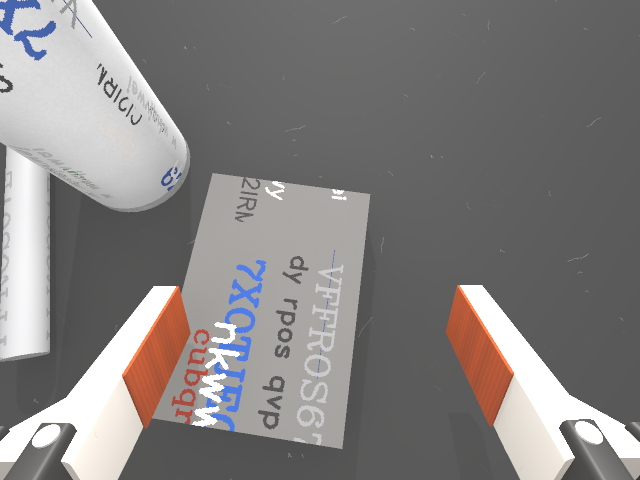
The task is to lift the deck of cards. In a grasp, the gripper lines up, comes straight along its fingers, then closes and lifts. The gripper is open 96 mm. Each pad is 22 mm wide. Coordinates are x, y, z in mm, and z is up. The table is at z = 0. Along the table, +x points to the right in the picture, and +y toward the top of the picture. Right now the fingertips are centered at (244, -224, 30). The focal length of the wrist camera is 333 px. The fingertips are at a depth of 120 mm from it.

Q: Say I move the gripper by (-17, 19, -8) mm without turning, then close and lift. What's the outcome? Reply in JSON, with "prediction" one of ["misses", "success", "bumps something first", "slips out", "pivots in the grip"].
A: {"prediction": "success"}

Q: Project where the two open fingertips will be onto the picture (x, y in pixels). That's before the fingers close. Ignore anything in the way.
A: (155, 263) and (395, 262)

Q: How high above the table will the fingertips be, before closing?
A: 22 mm

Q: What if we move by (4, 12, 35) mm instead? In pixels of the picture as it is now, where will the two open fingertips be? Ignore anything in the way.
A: (153, 255) and (509, 254)
